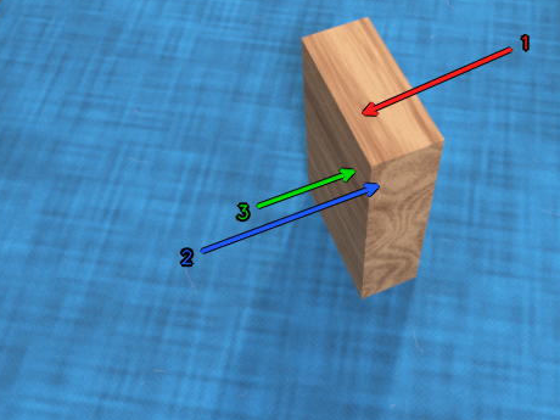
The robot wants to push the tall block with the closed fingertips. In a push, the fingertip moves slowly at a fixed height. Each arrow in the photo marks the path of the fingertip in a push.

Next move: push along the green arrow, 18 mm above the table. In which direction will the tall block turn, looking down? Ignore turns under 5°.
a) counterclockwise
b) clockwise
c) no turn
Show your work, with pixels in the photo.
The push goes from (258, 206) to (352, 171).
In the photo, it goes mostly right.
The center of mass is at (364, 169). Projected to the push's height, it's at (362, 207).
The push's line passes above the center of mass.
Pushing right, above the center of mass, turns it clockwise.
Answer: b
